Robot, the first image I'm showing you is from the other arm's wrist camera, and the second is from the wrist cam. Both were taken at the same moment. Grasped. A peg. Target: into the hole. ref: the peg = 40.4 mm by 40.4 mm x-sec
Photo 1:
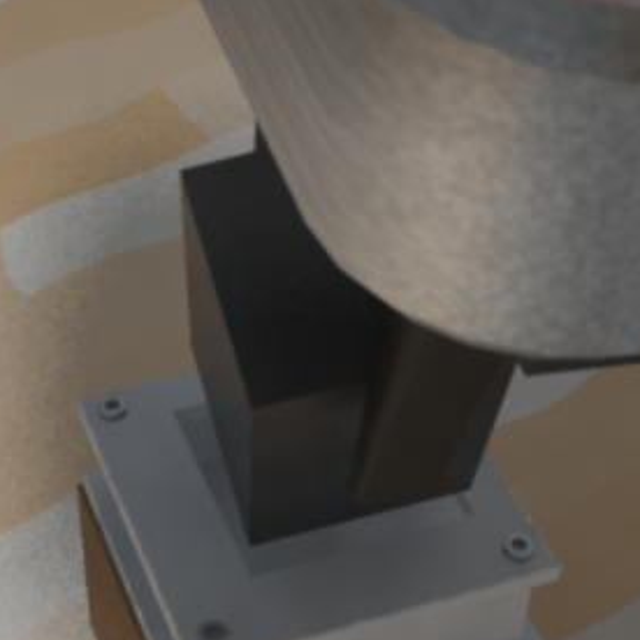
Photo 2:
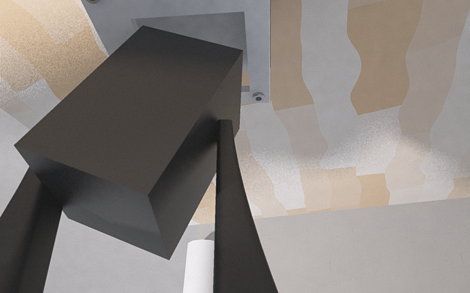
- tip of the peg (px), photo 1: [327, 416]
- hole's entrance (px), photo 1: [319, 461]
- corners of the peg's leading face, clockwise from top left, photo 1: [190, 346], [401, 292], [469, 490], [249, 547]
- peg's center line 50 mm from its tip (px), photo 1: [342, 294]
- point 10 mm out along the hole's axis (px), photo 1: [321, 424]
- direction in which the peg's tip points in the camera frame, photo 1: [0.07, 0.35, 0.93]
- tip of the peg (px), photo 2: [195, 80]
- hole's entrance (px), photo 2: [196, 59]
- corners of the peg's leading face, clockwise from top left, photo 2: [142, 25], [243, 50], [239, 128], [158, 104]
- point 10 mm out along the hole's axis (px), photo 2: [194, 76]
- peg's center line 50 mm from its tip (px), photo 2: [126, 173]
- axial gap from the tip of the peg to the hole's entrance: 11.7 mm
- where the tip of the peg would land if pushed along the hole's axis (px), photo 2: [197, 61]
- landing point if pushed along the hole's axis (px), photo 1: [324, 459]
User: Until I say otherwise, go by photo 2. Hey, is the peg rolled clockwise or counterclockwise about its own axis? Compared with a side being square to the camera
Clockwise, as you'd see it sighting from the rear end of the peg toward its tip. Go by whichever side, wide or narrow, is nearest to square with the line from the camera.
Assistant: counterclockwise
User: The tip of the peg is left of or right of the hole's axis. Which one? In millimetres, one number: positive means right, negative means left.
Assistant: 0.2
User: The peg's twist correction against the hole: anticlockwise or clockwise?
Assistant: The twist correction is anticlockwise.
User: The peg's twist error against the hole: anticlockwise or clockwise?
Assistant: The twist error is clockwise.
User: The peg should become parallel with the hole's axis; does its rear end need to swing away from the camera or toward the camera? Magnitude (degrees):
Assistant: away, 2.6°
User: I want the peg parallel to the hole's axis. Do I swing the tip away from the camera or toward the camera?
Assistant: toward
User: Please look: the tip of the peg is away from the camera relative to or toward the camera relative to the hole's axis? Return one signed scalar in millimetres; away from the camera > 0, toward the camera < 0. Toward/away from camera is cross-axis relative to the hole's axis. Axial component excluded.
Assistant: 1.0
